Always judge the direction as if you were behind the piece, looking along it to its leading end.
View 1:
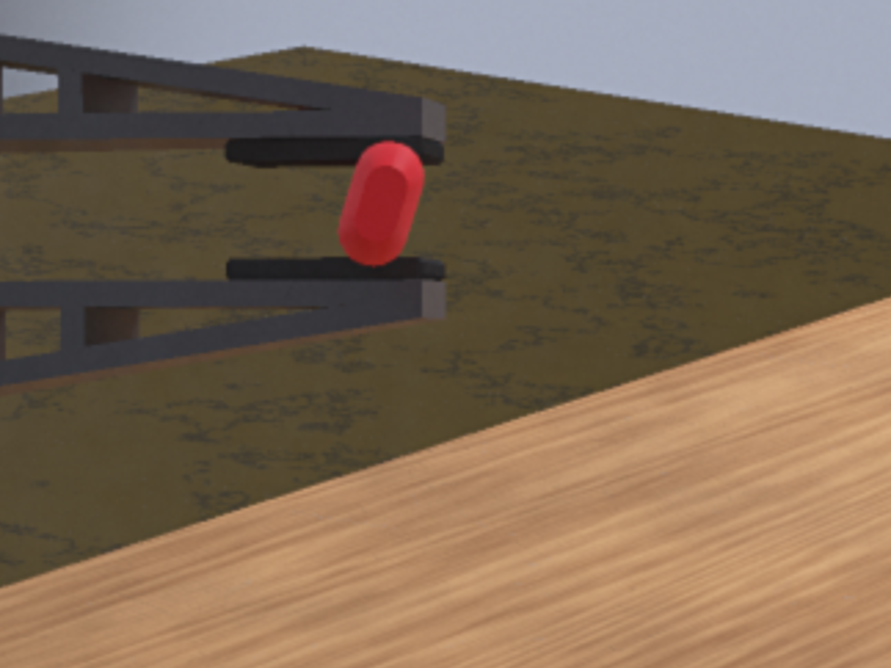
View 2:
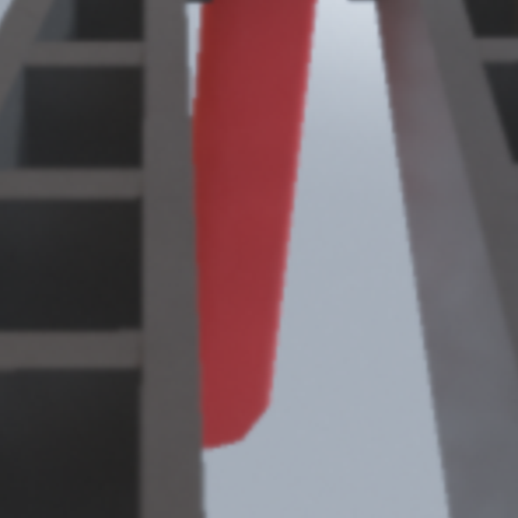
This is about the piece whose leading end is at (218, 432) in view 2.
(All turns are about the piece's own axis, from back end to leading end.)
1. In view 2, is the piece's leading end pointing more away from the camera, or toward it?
away
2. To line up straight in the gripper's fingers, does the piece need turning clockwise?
yes
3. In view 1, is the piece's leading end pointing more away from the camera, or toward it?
toward
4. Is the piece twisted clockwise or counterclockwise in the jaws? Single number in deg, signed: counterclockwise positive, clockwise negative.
17
